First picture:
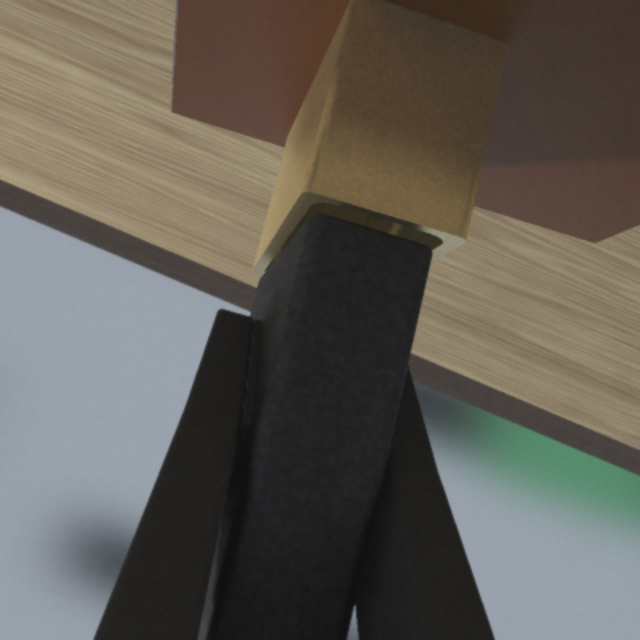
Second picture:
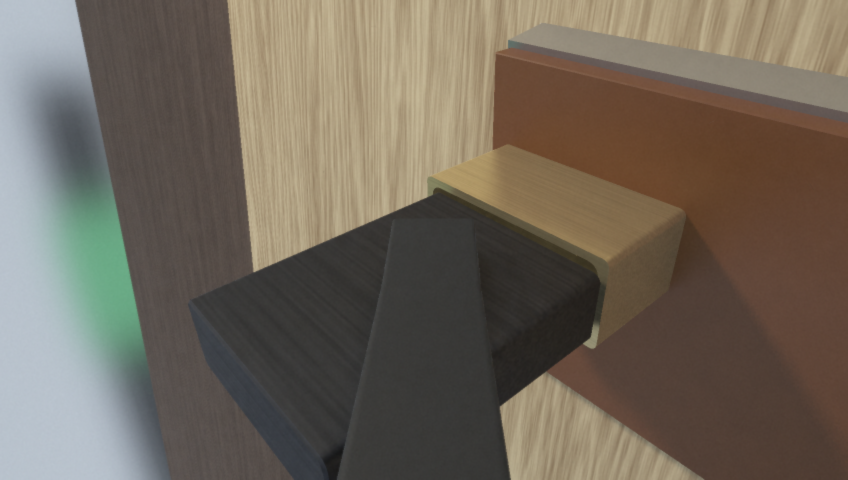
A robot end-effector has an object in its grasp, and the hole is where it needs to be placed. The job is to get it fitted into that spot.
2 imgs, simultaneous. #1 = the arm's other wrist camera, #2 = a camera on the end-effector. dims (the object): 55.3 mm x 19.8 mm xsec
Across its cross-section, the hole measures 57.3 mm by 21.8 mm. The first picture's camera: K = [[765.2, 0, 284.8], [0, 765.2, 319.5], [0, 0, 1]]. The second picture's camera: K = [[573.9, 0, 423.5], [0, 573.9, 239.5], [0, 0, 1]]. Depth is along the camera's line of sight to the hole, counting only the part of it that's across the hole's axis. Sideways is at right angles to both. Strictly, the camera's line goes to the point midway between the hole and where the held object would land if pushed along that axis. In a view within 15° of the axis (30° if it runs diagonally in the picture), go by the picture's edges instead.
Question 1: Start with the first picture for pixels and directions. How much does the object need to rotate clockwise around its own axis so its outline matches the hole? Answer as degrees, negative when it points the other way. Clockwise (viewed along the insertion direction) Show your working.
Across its leading end, its midline runs from [283, 251] to [379, 280]
Matched to the hole, that would run from [283, 252] to [379, 280]
So it's rolled about 1° clockwise
=> -1
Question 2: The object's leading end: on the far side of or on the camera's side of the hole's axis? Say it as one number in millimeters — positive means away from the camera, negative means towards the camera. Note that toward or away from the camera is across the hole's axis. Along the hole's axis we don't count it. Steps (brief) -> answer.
The first picture: leading end at [332, 266], hole at [338, 259]
The second picture: leading end at [507, 259], hole at [503, 255]
Let g be the gap along the axis, d the offset away from the first picture's camera, and s the offset to the right in the first picture
s ≈ -0.9 mm
In the first picture it looks 1.4 mm out along the axis: 0.96 g + 0.27 d = 1.4
In the second picture it looks 1.4 mm across the axis (down is positive): -0.58 d + 0.82 s = 1.4
Solving: g = 2.5 mm, d = -3.7 mm
=> -3.7
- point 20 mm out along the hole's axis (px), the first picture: [313, 361]
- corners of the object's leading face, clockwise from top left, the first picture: [316, 211], [433, 247], [342, 302], [261, 279]
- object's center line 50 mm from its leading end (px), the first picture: [264, 540]
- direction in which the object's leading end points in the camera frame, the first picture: [0.24, -0.95, 0.18]
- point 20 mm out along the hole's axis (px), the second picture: [448, 285]
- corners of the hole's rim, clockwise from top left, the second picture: [432, 184], [599, 266], [588, 339], [434, 247]
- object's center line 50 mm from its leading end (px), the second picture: [347, 349]
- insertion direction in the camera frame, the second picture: [0.76, -0.37, 0.54]
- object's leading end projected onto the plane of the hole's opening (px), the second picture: [513, 255]
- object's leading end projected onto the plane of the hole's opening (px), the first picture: [335, 253]
